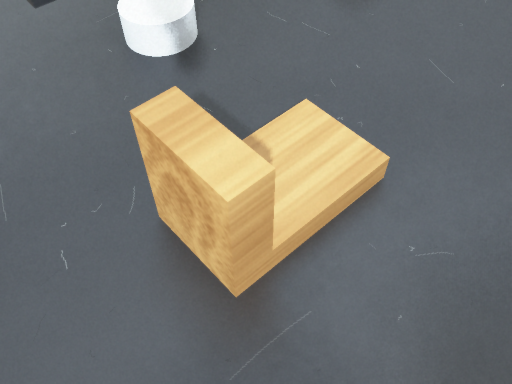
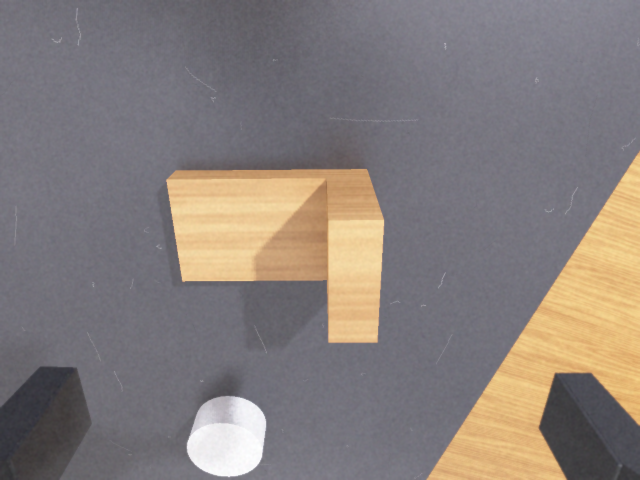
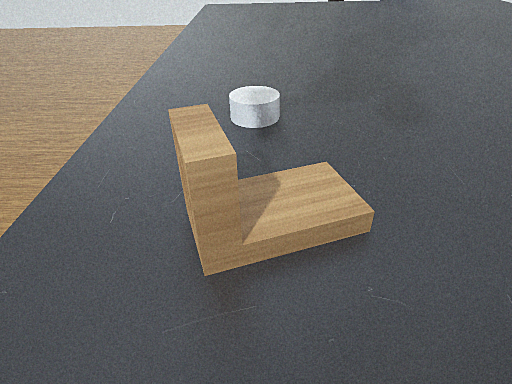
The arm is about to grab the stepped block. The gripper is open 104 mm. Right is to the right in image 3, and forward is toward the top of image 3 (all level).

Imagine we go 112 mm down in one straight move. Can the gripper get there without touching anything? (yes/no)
yes
